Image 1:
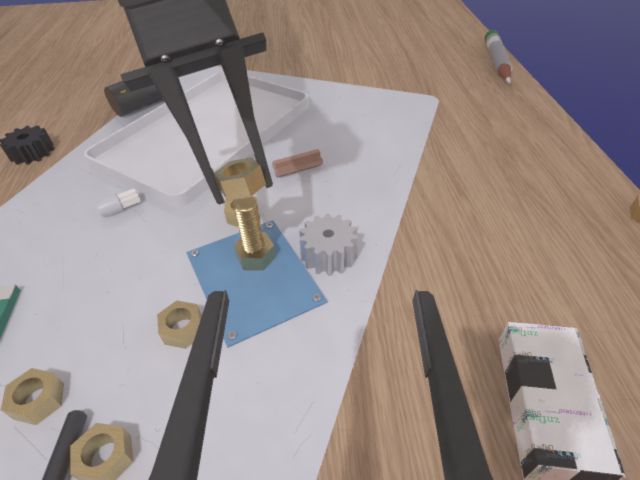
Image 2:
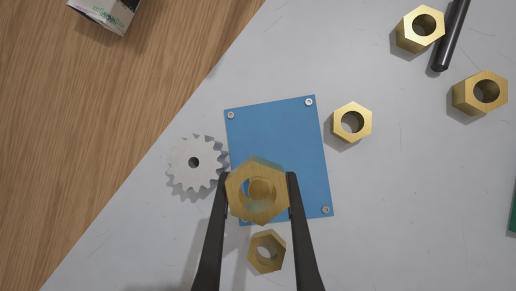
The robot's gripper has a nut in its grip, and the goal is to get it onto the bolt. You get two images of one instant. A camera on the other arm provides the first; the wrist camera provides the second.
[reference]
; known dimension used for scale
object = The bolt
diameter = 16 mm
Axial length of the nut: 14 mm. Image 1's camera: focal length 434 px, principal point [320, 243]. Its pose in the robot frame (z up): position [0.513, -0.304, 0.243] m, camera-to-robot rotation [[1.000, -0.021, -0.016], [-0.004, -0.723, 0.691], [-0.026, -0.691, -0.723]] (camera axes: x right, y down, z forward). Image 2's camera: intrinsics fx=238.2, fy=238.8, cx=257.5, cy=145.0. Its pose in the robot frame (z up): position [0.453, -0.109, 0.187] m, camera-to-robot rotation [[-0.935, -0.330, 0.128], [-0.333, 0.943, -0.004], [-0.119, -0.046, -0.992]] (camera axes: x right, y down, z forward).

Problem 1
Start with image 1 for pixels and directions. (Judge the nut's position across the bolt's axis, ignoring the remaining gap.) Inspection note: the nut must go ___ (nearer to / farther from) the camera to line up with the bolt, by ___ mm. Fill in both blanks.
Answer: Farther from, 5.7 mm
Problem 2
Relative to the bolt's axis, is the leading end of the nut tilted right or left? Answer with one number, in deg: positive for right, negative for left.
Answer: 8
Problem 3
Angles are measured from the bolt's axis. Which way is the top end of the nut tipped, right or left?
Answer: It's tipped left.
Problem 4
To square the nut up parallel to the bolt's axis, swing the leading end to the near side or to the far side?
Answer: Far side
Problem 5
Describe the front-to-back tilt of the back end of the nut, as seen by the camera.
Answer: Leaning away from the camera
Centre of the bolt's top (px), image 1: [245, 202]
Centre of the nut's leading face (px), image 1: [243, 188]
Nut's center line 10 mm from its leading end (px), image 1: [238, 174]
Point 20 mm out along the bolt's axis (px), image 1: [240, 178]
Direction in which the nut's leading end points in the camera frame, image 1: [0.20, 0.78, 0.59]
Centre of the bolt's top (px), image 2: [261, 191]
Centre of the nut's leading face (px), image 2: [257, 184]
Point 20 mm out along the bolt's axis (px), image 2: [257, 197]
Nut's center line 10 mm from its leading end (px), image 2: [257, 191]
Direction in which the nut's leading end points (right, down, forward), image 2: [0.00, -0.16, 0.99]
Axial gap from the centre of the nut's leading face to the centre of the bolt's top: 0.0167 m
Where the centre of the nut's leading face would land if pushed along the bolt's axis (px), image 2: [261, 180]
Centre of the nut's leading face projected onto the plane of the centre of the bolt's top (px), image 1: [247, 208]
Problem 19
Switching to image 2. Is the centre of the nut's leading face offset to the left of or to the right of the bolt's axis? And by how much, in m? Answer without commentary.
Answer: 0.0002 m left
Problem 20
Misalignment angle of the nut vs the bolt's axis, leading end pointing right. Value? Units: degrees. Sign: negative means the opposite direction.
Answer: -7
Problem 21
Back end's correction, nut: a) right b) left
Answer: b
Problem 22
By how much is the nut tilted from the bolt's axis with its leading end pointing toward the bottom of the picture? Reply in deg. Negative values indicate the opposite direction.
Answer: -12
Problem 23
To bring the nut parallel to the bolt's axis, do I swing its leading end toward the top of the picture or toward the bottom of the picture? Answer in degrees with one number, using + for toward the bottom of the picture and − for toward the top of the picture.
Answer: 12
